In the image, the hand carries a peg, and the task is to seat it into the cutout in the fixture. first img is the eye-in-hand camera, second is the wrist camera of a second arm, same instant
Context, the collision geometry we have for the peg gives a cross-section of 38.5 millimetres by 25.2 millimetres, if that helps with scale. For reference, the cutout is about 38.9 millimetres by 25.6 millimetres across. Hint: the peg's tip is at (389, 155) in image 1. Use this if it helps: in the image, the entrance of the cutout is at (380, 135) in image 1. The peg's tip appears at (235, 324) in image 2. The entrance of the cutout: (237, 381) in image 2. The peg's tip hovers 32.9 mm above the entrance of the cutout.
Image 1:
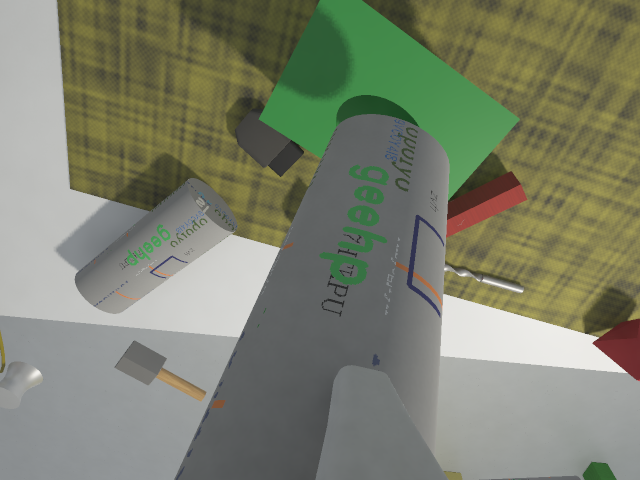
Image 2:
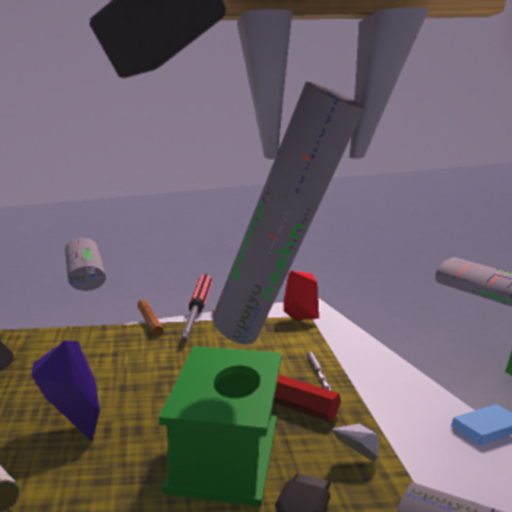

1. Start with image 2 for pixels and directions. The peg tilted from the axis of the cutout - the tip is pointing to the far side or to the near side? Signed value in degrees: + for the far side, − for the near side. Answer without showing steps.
3
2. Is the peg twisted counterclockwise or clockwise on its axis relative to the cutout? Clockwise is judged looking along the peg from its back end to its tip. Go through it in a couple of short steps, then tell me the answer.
Across its tip, its midline runs from (212, 317) to (257, 331)
Matched to the cutout, that would run from (213, 315) to (257, 334)
So it's rolled about 13° counterclockwise
So: counterclockwise
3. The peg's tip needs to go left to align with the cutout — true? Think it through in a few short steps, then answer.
Tip at (235, 324), cutout at (237, 381)
Gap along the axis ≈ 32.9 mm
Pushed straight in, it lands at (233, 381)
Its miss has a component of 3.3 px left
Scale that way ≈ 1.83 px/mm
Offset = 3.3 / 1.83 = 1.8 mm
So: no
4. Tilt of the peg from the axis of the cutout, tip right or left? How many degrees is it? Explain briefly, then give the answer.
Tip at (235, 324)
50 mm back along its center line: (275, 233)
If it were straight, that would be at (238, 224)
The difference has a component of 36.8 px right
At about 2.16 px/mm, that's 36.8 / 2.16 = 17.0 mm
Its back end leans asin(17.0 / 50) = 20° that way, so its tip points left
So: 20 degrees left
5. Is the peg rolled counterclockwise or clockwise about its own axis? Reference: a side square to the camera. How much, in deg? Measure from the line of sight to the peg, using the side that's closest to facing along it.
14 degrees counterclockwise
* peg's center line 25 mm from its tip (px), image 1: (377, 206)
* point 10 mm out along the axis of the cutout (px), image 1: (382, 141)
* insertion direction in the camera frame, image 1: [0.08, -0.49, 0.87]
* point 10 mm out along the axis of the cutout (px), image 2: (237, 364)
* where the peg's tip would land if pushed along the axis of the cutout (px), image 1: (382, 130)
